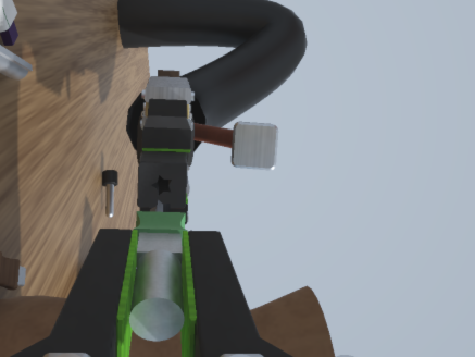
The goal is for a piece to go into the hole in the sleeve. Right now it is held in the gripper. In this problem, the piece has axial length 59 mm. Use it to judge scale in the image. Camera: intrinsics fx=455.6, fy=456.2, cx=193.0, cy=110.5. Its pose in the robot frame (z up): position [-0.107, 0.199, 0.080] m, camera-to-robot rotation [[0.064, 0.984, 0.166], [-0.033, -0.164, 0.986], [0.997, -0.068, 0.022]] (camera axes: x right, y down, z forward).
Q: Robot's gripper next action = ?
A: It's lined up and straight, so guide it straight in.
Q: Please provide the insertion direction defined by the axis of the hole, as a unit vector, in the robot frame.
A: [0.00, 1.00, -0.02]
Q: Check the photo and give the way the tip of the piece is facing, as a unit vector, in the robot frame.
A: [0.00, 1.00, -0.02]
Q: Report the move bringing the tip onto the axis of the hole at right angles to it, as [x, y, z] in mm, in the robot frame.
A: [-0.3, 0.0, 0.1]
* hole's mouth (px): [162, 185]
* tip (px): [161, 208]
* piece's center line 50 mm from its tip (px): [157, 294]
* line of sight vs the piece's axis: 21°
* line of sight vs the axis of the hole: 19°
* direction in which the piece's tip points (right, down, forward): [-0.06, -0.16, 0.99]
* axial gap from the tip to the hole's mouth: 22.2 mm
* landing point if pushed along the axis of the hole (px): [162, 186]
